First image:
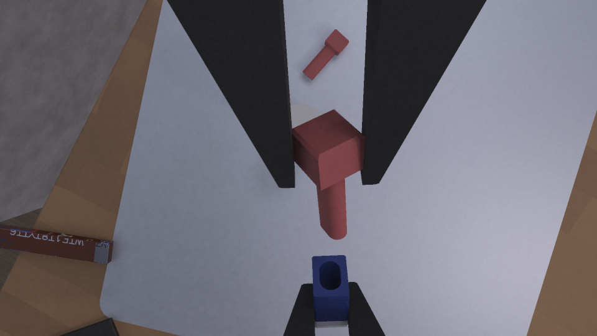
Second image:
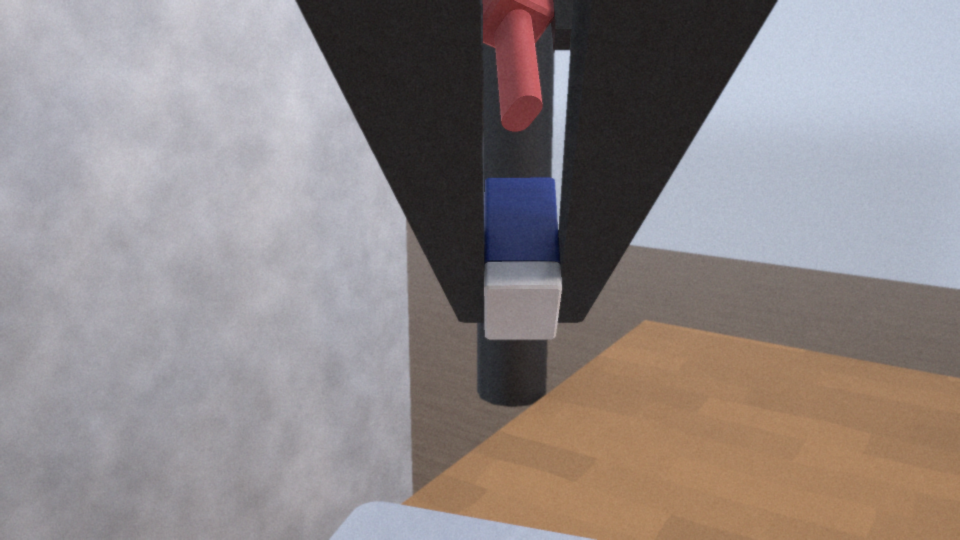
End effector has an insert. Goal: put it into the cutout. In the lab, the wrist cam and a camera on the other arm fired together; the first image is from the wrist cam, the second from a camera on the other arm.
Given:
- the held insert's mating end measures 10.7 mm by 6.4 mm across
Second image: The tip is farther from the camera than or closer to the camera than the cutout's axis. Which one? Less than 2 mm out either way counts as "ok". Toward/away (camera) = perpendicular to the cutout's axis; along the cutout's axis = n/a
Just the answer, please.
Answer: ok
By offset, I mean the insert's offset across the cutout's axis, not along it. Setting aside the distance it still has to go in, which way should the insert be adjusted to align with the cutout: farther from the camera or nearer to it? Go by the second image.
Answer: Nearer
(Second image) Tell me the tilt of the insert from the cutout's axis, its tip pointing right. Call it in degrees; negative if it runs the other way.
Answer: 3
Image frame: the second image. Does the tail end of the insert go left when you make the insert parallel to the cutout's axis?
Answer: no
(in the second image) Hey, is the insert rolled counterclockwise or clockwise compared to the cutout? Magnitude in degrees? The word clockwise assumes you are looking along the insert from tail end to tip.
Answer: counterclockwise, 30 deg
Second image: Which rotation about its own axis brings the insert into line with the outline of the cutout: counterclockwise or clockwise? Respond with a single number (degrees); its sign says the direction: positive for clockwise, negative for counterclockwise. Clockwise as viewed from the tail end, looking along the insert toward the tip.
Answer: 30
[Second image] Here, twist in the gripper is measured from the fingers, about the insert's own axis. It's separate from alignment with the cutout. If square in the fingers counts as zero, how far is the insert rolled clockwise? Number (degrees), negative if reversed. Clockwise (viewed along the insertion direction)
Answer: -30
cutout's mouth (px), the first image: [330, 275]
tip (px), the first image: [333, 227]
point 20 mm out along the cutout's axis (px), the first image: [330, 242]
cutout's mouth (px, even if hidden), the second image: [518, 208]
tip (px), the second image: [521, 113]
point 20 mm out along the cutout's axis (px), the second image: [516, 133]
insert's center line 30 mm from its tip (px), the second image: [512, 24]
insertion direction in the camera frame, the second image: [-0.01, 0.82, -0.58]
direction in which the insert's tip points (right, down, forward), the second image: [0.04, 0.81, -0.58]
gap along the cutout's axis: 26.8 mm
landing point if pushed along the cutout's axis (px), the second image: [524, 212]
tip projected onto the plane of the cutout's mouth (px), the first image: [333, 272]
